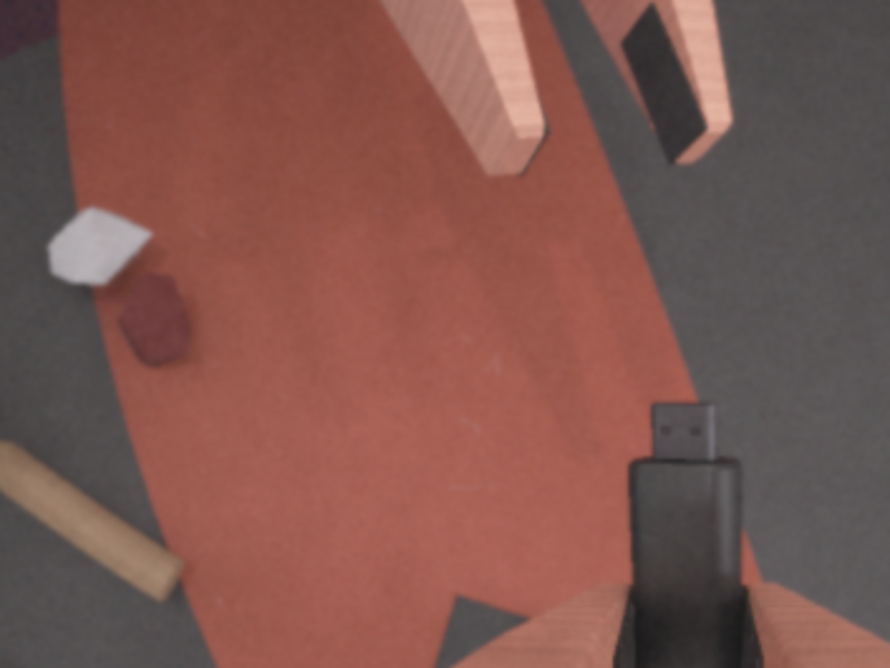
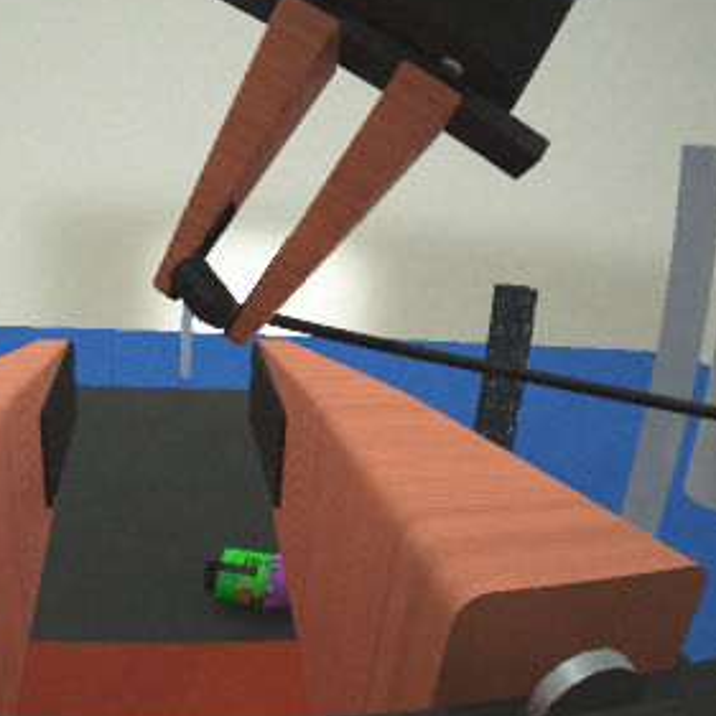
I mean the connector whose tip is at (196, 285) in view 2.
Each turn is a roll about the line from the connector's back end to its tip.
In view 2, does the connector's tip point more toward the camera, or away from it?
Toward
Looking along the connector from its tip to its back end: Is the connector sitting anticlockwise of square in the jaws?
No
